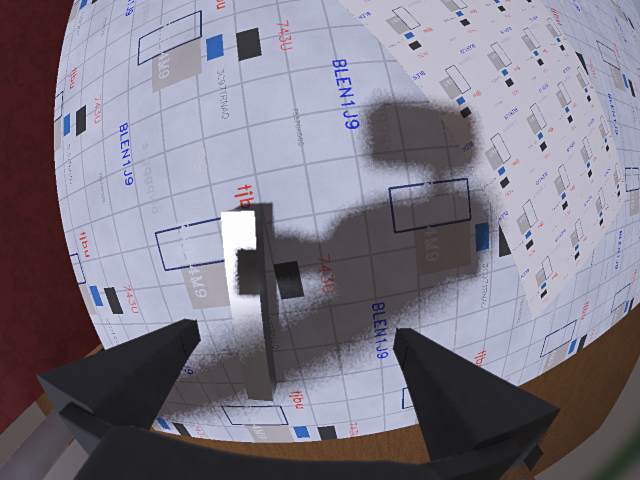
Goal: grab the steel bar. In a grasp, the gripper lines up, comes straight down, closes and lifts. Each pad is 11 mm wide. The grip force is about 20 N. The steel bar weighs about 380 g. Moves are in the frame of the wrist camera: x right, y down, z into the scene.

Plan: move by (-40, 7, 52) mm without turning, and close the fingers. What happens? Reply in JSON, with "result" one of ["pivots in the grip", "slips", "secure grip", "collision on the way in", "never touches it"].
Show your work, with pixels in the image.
Open fingertips: (181, 309) and (307, 319)
Their height above the table: 9 mm
Way in: clear.
The fingers overlap it by 11 mm from their tips.
Width at the pads: 18 mm
Once gripped, the pads press on it head-on.
Weight: about 380 g
Center of mass: (251, 316), 1 mm horizontally from the middle of where it's gripped
The pads can hold that.
Answer: {"result": "secure grip"}

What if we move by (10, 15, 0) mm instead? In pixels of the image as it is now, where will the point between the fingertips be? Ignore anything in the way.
(316, 370)

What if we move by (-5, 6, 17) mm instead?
(286, 335)
